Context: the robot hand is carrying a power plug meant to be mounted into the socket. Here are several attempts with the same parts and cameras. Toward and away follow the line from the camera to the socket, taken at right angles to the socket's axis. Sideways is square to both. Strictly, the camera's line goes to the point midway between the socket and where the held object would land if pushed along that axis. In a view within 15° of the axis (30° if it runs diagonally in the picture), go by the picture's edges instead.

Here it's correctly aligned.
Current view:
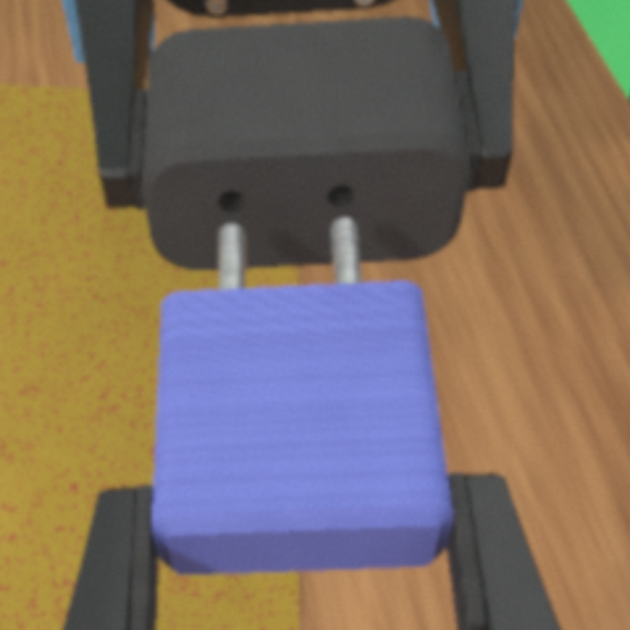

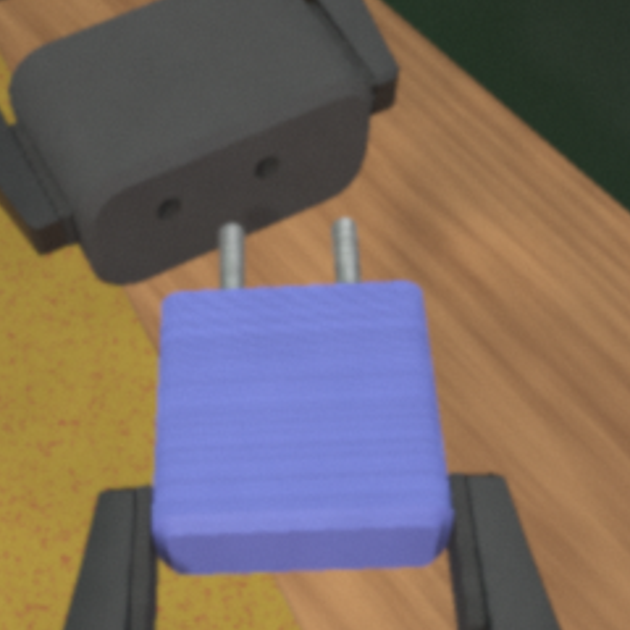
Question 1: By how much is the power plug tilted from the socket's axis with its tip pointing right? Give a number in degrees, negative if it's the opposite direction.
21
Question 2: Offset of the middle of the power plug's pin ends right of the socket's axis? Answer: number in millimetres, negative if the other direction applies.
6
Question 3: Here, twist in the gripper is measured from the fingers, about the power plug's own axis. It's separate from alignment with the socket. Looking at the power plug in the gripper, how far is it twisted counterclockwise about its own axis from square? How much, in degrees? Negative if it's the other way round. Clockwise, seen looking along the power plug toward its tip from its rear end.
0
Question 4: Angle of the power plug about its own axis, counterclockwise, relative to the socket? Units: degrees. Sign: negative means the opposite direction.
0
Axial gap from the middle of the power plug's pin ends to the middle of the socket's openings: 13 mm

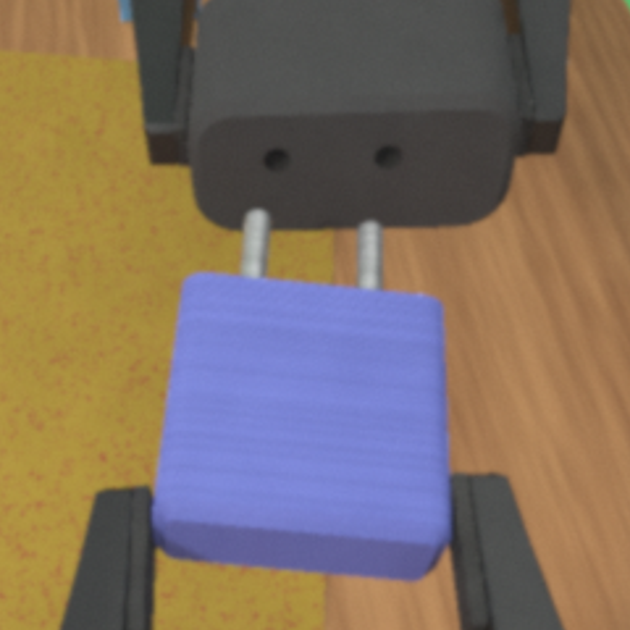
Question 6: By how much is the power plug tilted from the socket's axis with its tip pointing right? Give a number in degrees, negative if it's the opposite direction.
2
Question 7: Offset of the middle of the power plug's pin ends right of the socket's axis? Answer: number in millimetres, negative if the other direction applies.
-3
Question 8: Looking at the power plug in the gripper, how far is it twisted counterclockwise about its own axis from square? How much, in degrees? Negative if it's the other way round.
-7
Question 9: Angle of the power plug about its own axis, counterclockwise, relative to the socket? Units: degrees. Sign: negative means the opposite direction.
-7
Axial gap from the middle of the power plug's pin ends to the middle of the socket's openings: 12 mm

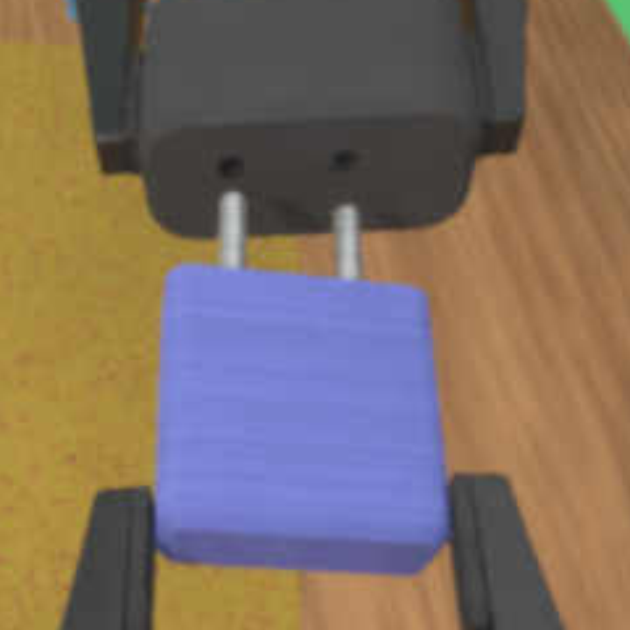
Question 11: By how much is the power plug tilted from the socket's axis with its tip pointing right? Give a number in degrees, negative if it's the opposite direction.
0
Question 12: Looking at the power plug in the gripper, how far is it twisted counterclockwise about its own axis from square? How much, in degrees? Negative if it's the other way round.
-12
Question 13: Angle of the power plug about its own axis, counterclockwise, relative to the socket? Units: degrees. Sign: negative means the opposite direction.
-12
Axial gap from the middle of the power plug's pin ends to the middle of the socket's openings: 7 mm

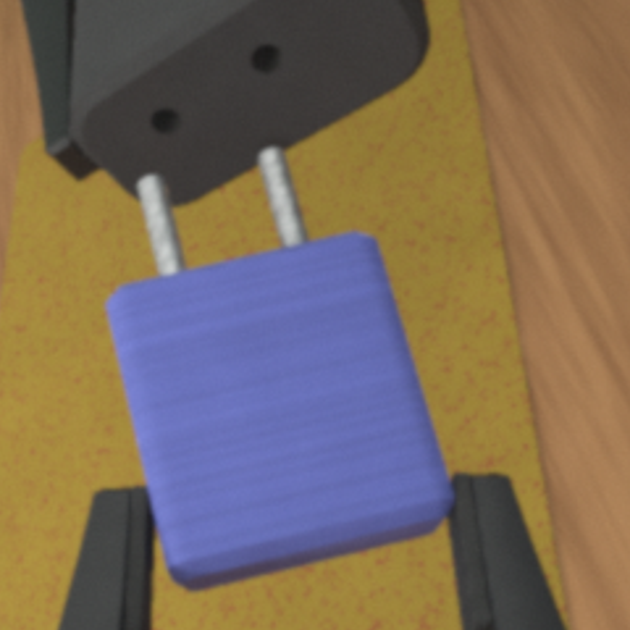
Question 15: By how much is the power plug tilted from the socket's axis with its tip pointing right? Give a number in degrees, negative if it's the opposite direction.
-11
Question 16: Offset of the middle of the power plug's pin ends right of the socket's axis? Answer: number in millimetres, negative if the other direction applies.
-1
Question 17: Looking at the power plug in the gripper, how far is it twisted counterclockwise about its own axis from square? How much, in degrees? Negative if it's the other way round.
-2
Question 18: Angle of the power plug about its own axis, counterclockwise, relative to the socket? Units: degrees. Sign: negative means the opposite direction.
-30
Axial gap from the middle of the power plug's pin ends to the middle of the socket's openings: 11 mm

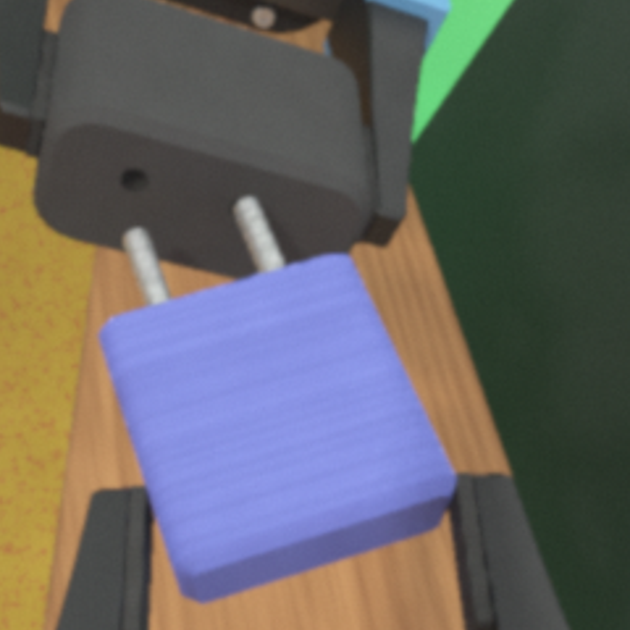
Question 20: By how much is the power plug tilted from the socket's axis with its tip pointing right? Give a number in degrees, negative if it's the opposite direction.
-18
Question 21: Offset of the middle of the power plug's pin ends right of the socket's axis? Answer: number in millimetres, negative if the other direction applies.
0
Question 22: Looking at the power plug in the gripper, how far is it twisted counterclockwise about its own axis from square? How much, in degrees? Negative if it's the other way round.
-1
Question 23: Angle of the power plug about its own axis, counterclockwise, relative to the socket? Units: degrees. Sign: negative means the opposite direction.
22
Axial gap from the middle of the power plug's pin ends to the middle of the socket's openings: 6 mm

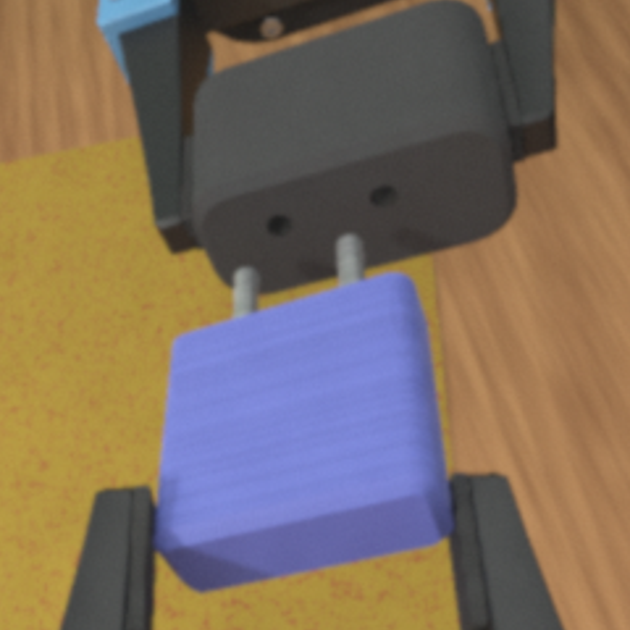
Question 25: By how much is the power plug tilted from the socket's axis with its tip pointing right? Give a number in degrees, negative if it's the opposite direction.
1
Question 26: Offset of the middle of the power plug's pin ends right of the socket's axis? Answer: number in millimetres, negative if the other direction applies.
-6
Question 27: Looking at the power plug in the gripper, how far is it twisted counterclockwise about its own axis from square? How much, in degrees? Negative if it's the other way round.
19
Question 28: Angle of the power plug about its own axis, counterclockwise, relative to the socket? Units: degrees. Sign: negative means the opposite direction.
3
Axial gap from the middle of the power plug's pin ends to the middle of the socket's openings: 8 mm
